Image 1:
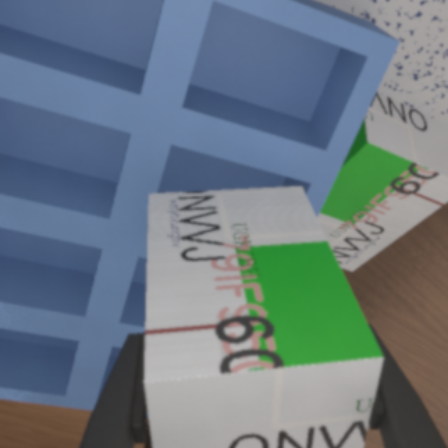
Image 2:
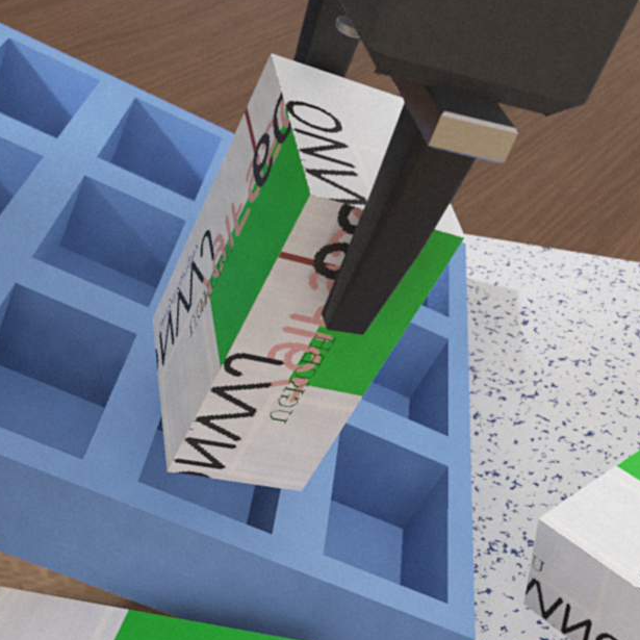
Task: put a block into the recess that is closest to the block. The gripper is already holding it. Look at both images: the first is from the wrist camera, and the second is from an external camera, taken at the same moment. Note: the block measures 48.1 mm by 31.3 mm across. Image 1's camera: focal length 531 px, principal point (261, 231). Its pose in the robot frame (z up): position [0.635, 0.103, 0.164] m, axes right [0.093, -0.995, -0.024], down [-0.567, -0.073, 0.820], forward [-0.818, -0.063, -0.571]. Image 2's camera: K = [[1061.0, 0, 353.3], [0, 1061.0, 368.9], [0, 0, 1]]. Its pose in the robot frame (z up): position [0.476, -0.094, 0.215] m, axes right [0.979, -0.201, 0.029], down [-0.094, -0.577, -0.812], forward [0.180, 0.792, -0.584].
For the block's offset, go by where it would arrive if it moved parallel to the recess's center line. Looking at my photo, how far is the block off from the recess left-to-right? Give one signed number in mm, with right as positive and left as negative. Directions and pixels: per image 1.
-2 mm
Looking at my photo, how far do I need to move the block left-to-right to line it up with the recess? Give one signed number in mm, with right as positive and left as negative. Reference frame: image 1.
+2 mm
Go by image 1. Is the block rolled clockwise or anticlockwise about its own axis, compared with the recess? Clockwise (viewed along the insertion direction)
Anticlockwise
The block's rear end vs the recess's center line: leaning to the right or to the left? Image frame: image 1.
Right
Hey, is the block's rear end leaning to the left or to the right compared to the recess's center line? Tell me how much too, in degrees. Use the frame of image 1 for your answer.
Right, 2°
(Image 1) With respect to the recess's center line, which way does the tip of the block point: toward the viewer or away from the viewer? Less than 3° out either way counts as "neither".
neither
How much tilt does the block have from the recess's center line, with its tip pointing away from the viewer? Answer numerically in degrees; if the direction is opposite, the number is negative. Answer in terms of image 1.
-1
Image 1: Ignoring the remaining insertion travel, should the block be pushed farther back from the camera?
No.
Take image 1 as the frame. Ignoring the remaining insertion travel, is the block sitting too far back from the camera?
Yes.
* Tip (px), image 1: (227, 231)
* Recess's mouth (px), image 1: (228, 205)
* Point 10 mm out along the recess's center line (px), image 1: (231, 220)
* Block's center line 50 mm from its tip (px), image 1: (248, 339)
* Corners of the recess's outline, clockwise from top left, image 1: (171, 144), (311, 183), (278, 257), (146, 227)
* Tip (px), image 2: (224, 401)
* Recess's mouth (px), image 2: (224, 438)
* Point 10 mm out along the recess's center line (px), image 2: (240, 409)
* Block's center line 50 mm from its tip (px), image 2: (311, 238)
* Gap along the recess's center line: 10 mm
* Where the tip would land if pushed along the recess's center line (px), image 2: (208, 431)
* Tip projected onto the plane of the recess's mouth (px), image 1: (224, 215)
